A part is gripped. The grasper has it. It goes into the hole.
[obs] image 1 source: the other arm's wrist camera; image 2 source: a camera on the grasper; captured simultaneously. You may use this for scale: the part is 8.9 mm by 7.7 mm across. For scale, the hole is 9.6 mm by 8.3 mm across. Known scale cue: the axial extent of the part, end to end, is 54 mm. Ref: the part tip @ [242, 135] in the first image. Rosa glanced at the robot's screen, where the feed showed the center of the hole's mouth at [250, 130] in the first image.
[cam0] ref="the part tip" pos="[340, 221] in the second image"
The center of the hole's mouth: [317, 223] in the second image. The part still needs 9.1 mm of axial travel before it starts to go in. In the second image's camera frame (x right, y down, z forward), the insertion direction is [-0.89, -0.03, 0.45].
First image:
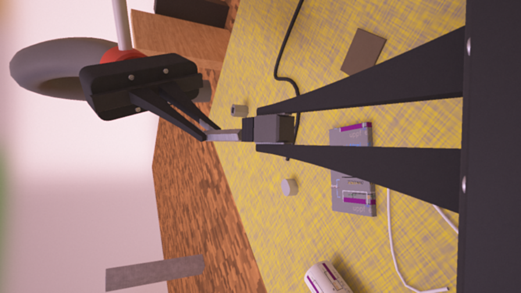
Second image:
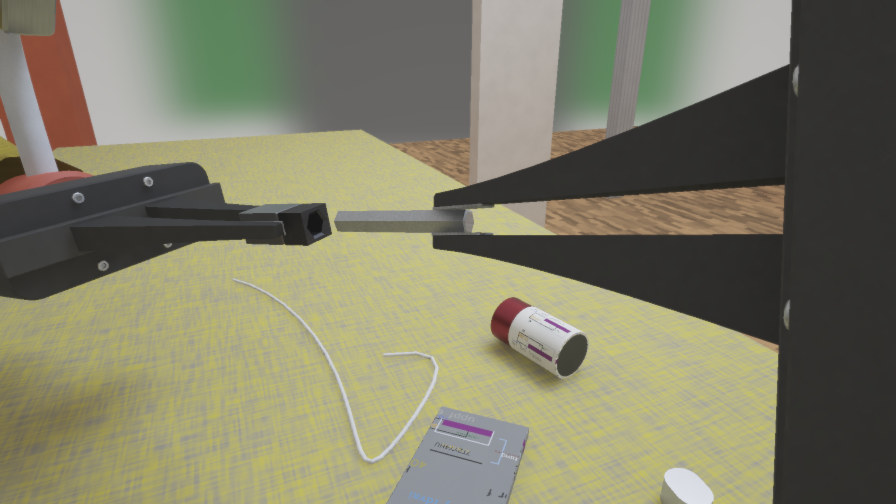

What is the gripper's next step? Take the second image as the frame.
Roll the part 19° counterclockwise, as seen from its back end. Move the part 1 mm down in the image and 3 mm toward the camera. Then push it straight in.
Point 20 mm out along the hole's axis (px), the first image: [233, 131]
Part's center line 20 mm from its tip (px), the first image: [226, 135]
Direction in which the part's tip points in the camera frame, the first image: [0.59, 0.03, -0.81]
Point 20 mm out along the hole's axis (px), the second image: [359, 224]
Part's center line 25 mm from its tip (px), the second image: [395, 221]
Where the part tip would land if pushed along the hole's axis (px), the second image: [321, 221]
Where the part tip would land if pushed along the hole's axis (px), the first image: [250, 135]
